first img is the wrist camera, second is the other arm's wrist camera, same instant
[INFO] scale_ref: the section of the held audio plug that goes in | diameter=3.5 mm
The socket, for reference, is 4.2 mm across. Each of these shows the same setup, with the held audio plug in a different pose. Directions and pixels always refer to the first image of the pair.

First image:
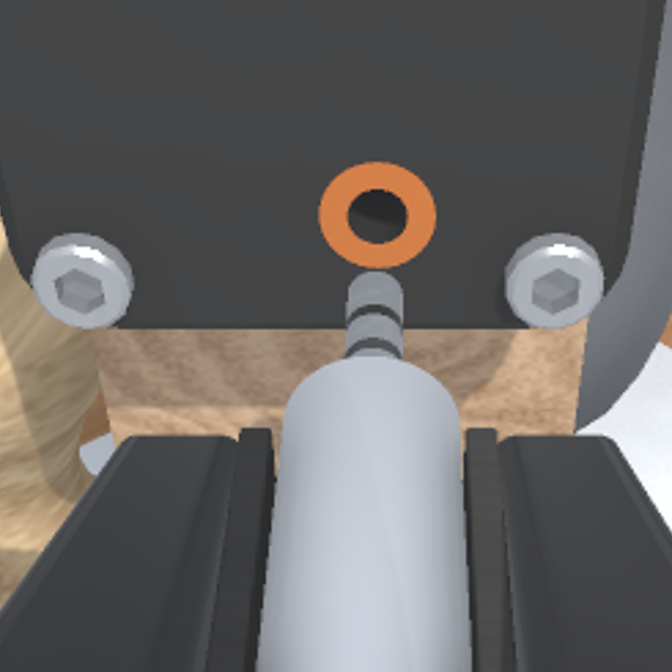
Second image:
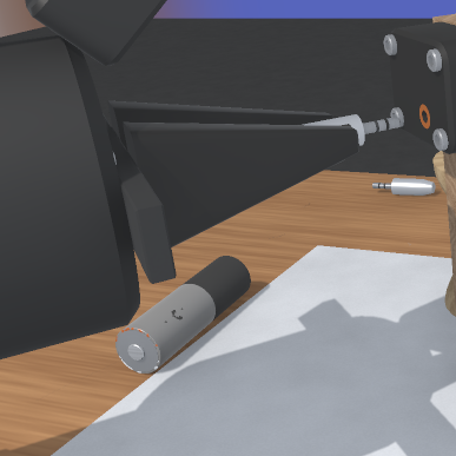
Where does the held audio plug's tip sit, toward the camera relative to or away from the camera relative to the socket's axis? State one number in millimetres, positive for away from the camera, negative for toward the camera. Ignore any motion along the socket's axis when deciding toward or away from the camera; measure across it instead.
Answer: 0.0

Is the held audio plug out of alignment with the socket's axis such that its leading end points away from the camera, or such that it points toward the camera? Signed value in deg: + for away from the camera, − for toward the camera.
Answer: 0

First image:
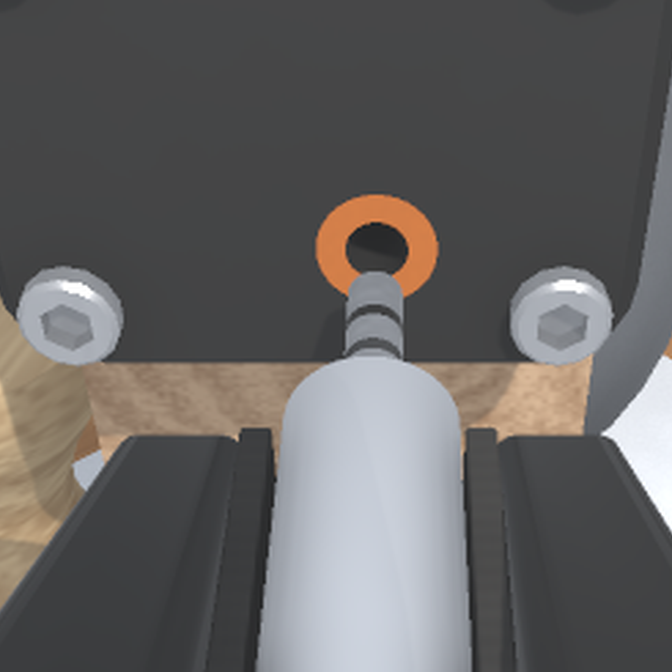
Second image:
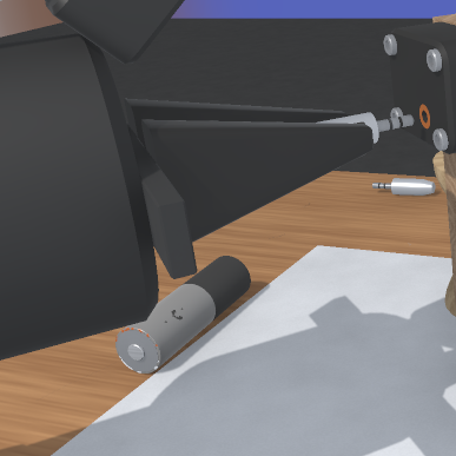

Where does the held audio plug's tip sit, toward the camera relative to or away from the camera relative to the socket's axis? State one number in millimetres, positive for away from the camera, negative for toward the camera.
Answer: +0.2

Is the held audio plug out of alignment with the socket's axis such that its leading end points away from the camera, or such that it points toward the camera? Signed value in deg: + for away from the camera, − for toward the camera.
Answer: 0

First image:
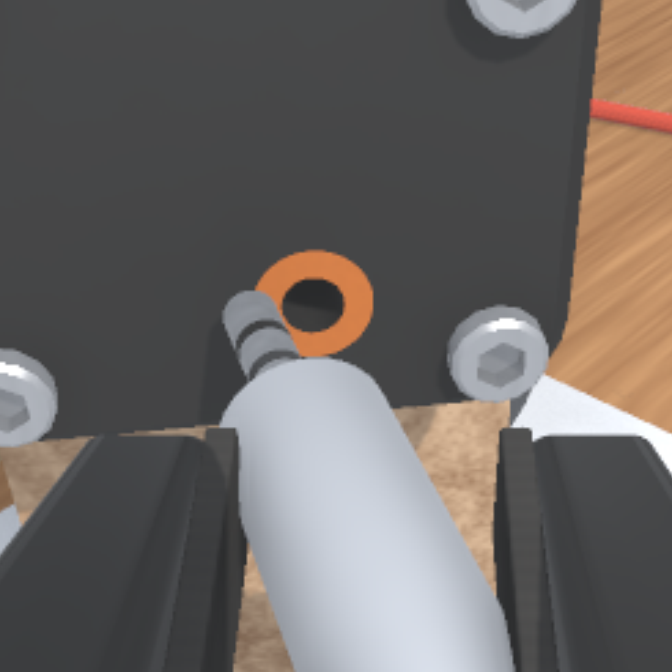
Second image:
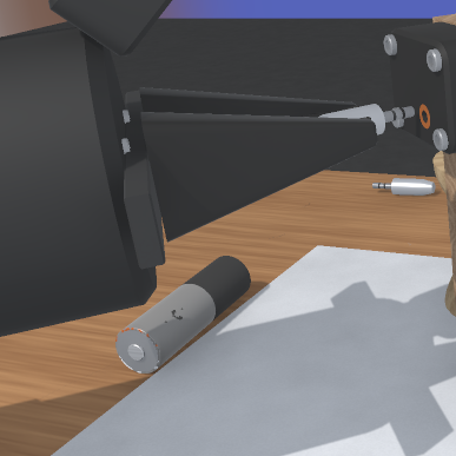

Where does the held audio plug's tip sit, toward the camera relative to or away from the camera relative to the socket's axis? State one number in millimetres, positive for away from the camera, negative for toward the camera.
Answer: -1.6

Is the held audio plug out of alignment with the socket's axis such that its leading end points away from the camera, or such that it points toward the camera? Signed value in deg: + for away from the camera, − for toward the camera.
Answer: +1

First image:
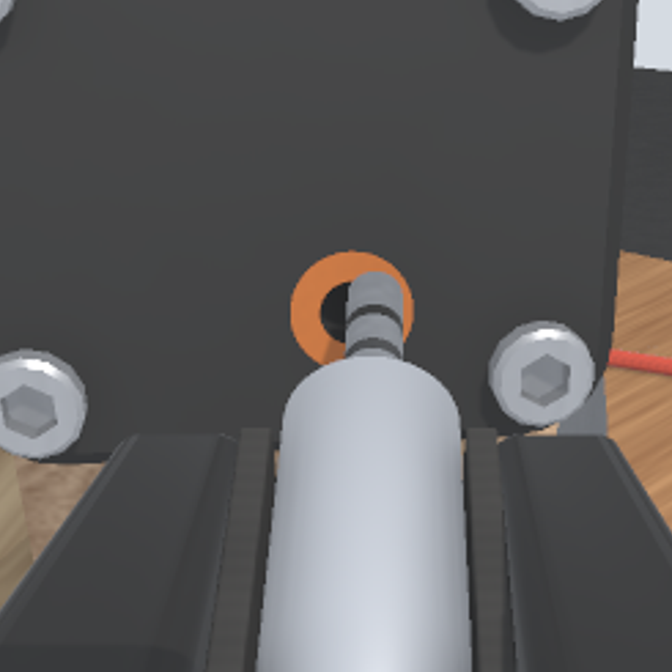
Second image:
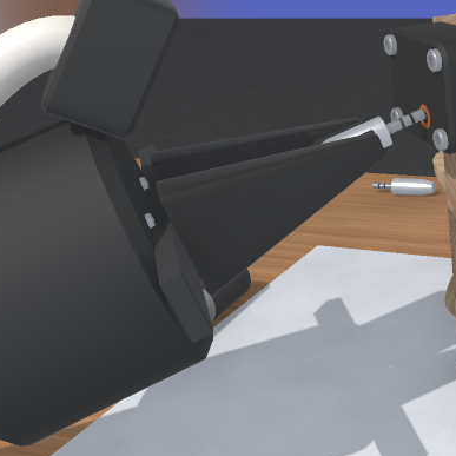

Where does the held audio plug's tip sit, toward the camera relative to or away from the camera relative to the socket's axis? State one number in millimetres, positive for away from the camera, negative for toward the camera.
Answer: -1.3

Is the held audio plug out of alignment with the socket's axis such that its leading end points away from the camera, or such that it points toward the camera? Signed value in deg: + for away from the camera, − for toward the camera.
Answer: -13

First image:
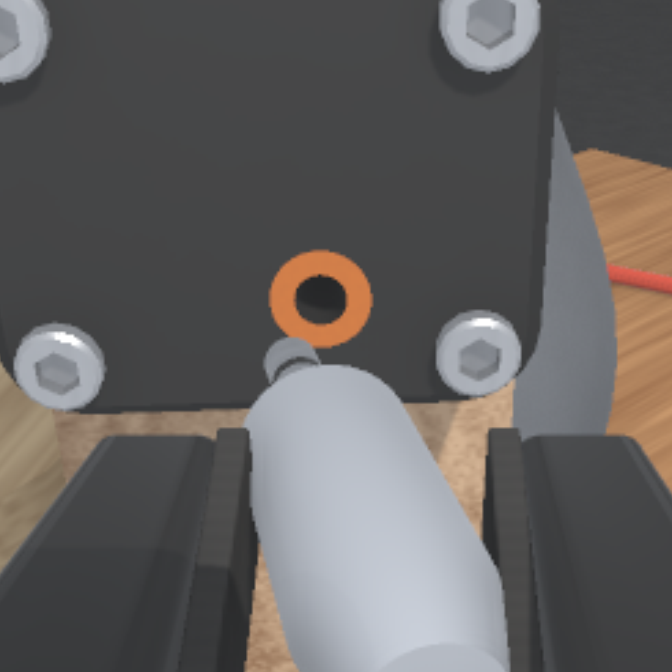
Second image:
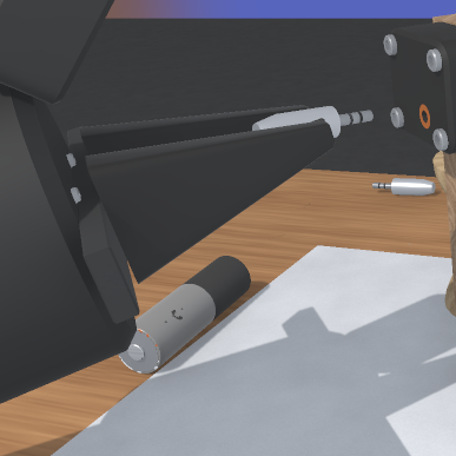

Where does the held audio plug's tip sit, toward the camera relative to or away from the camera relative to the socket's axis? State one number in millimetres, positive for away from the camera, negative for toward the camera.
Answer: -3.2

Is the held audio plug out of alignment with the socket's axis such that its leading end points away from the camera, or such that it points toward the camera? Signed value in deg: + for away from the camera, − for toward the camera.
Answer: +5

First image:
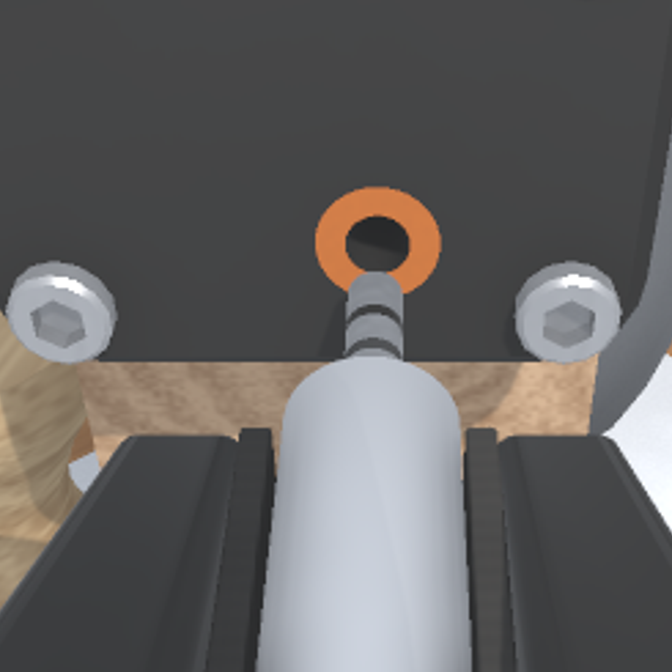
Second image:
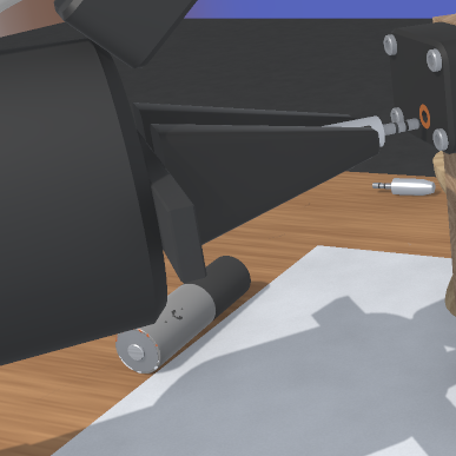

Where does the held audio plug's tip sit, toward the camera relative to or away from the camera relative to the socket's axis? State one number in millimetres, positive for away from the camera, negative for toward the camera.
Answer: +1.8

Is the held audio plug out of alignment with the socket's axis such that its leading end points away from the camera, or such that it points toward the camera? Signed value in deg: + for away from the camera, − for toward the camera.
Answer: 0
